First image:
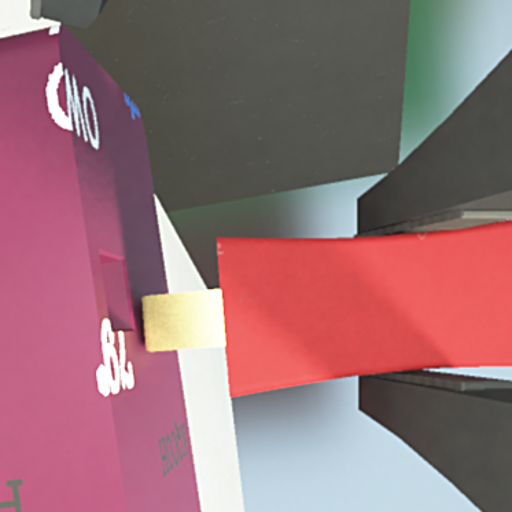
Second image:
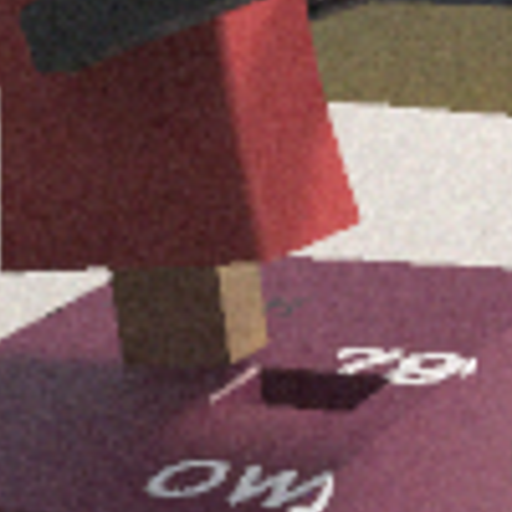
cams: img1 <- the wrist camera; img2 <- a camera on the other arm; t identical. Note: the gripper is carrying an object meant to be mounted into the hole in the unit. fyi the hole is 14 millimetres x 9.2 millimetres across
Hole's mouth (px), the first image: (118, 292)
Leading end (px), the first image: (149, 324)
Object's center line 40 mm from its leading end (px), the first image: (440, 300)
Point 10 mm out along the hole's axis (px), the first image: (195, 279)
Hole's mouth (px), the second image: (301, 388)
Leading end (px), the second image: (195, 355)
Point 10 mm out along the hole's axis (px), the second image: (291, 285)
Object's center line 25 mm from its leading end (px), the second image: (160, 103)
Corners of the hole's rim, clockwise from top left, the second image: (211, 399), (258, 366), (390, 377), (347, 411)
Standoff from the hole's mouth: 1 mm
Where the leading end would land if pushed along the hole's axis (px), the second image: (196, 363)
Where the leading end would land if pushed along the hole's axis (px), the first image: (143, 324)

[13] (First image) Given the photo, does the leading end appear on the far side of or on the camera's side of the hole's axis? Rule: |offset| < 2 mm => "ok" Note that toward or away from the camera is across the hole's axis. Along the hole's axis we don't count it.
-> Far side

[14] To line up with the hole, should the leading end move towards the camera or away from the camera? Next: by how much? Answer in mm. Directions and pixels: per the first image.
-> Towards, 14 mm

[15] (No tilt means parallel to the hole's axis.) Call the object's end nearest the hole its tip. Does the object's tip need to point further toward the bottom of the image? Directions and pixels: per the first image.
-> Yes

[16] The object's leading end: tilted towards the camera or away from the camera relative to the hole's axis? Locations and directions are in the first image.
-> Towards

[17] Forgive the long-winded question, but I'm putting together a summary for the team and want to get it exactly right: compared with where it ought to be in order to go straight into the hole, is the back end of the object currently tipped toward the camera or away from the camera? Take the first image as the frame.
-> Away

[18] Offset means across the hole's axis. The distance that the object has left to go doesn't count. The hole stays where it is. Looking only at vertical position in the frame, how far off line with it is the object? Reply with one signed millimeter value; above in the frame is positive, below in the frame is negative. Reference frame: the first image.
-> -5 mm

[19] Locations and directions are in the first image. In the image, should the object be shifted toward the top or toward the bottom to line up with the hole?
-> Toward the top

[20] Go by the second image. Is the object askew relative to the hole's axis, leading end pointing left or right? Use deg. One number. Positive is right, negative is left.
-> 1.3
